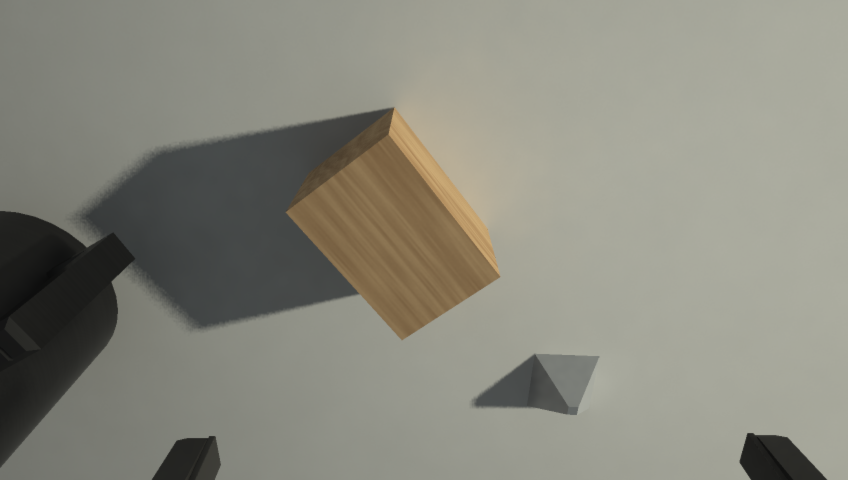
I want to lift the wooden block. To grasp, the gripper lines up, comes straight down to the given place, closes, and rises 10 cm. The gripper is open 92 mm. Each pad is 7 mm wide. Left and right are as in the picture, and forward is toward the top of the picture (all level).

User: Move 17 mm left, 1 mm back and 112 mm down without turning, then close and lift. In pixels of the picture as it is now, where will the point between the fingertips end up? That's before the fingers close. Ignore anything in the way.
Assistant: [404, 217]

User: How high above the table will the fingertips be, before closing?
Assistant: 21 mm

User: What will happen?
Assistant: It's held firmly, and lifts cleanly.

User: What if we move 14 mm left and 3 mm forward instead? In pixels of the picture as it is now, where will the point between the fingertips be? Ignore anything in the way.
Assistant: [400, 434]

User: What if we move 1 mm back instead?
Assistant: [480, 453]
